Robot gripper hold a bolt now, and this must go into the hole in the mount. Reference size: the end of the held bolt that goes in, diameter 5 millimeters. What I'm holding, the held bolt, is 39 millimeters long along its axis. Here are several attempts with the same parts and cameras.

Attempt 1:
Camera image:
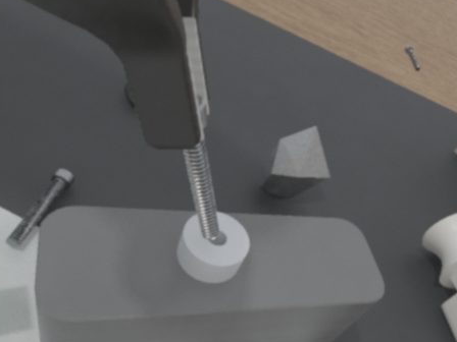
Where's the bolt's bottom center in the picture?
[210, 233]

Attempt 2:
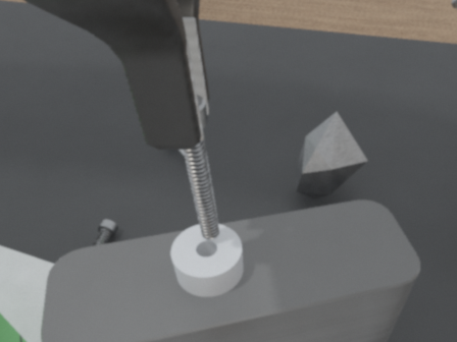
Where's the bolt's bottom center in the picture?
[210, 233]

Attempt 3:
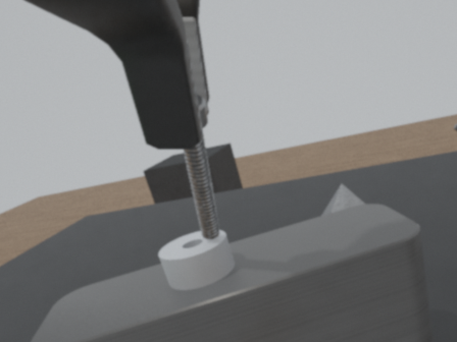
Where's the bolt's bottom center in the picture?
[210, 233]

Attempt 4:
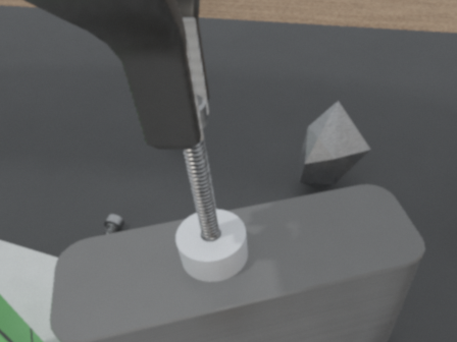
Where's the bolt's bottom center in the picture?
[210, 233]

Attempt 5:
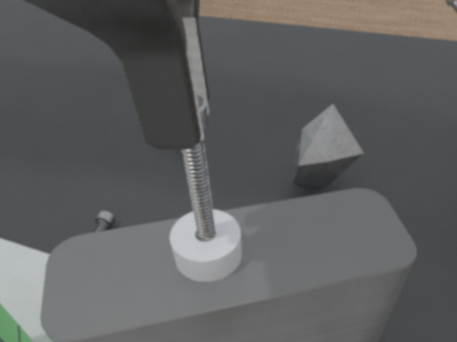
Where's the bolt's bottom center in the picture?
[206, 233]

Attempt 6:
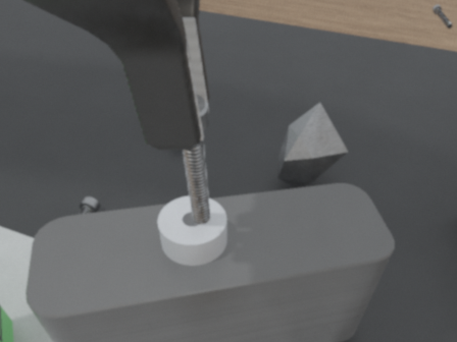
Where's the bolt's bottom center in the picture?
[201, 217]

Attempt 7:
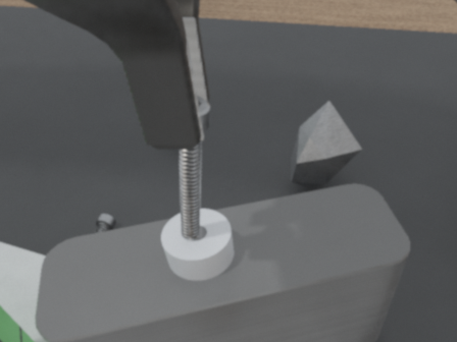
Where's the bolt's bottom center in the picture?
[190, 233]

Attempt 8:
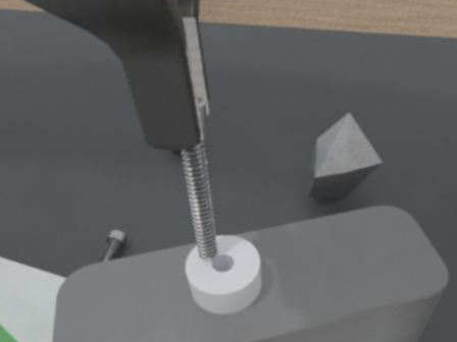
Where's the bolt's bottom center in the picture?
[208, 254]
